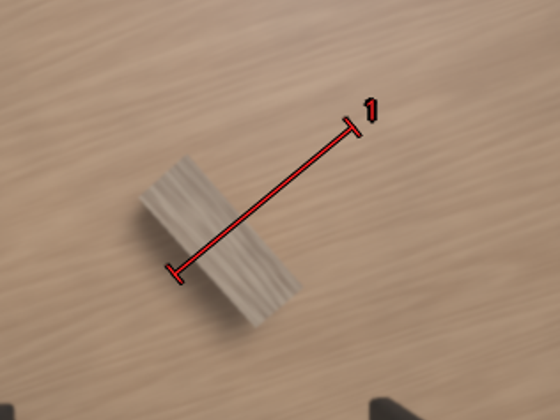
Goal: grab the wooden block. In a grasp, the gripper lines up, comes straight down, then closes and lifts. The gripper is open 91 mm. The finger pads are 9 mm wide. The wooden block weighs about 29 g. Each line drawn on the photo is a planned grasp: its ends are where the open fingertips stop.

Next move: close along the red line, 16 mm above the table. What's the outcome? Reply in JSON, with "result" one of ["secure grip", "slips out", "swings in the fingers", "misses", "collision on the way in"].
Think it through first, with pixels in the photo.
Open fingertips: (174, 274) and (352, 127)
Way in: clear.
The fingers overlap it by 13 mm from their tips.
Width at the pads: 24 mm
Once gripped, the pads press on it head-on.
Weight: about 29 g
Center of mass: (219, 237), 1 mm horizontally from the middle of where it's gripped
The pads can hold that.
Answer: {"result": "secure grip"}
